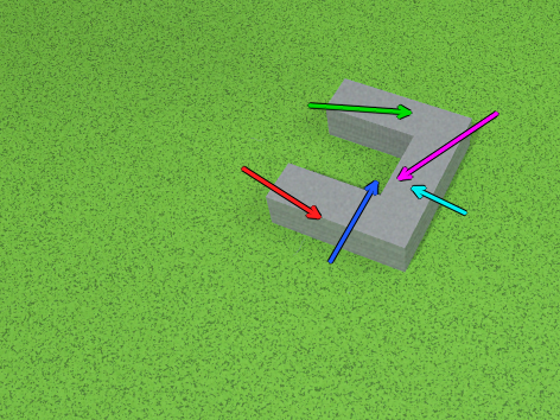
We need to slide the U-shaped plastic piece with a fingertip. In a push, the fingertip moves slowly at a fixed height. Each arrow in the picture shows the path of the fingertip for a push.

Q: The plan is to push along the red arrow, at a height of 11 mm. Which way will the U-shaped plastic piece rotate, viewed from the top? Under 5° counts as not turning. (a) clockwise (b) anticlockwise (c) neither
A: b
